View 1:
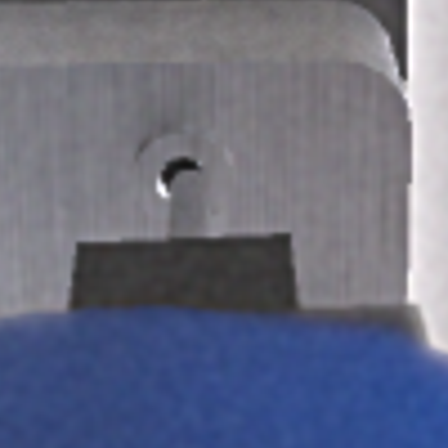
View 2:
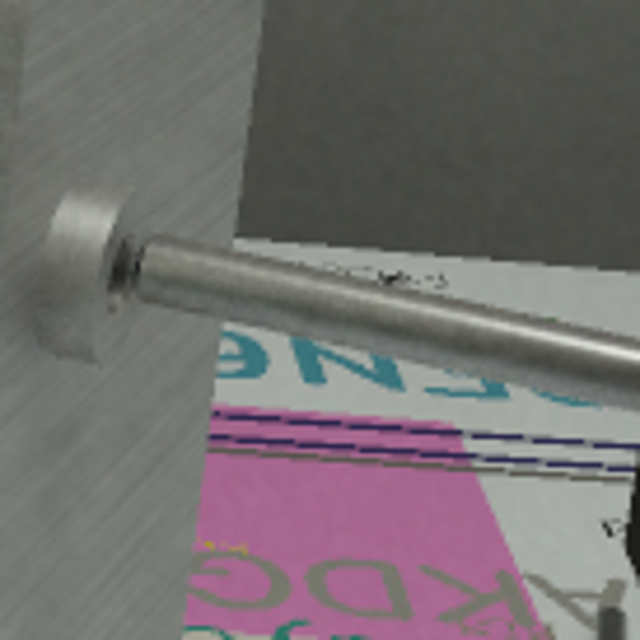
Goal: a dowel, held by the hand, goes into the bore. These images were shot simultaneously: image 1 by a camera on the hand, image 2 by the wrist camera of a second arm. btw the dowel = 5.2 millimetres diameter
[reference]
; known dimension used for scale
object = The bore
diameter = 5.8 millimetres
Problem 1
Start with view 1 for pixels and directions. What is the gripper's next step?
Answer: Move the dowel 1.1 mm left. Then guide it straight in.
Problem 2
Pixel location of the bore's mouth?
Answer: [182, 180]
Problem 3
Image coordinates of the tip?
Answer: [190, 186]
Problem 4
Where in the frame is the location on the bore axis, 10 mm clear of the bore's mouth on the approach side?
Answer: [181, 209]
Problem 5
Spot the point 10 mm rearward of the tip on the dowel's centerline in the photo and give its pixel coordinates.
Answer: [188, 217]
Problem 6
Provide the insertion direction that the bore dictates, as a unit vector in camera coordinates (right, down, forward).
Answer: [0.04, -0.35, 0.93]
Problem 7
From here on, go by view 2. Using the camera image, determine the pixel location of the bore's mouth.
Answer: [122, 278]
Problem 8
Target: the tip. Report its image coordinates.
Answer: [142, 266]
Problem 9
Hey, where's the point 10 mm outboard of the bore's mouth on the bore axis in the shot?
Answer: [252, 306]
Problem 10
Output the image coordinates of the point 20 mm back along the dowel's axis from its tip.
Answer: [406, 324]
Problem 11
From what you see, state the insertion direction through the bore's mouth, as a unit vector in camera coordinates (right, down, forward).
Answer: [-0.96, -0.21, 0.20]
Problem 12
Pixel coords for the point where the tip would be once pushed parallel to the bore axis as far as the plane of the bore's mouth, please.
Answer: [125, 262]
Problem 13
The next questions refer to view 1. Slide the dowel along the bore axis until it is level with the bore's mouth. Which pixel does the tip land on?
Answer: [190, 182]
